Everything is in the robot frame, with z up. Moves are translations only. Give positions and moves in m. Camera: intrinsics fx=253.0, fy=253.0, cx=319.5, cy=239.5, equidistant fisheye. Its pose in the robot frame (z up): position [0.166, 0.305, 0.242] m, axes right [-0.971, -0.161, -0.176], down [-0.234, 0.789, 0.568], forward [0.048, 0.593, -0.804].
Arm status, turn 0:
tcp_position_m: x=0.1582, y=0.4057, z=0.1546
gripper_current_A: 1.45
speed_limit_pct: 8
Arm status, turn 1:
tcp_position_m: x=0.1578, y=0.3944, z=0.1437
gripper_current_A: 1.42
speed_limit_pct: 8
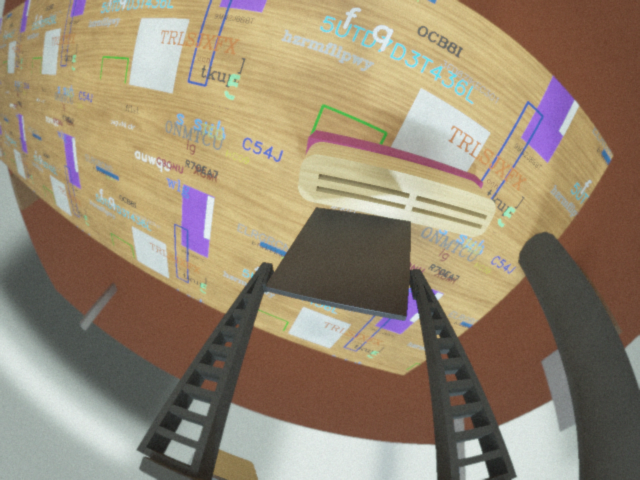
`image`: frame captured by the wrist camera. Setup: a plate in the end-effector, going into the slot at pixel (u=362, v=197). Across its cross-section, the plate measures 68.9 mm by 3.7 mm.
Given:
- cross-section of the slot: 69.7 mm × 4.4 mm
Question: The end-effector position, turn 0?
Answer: x=0.1582, y=0.4057, z=0.1546
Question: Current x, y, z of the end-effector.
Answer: x=0.1578, y=0.3944, z=0.1437
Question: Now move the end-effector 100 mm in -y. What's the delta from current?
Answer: x=0.0000, y=-0.1000, z=0.0000
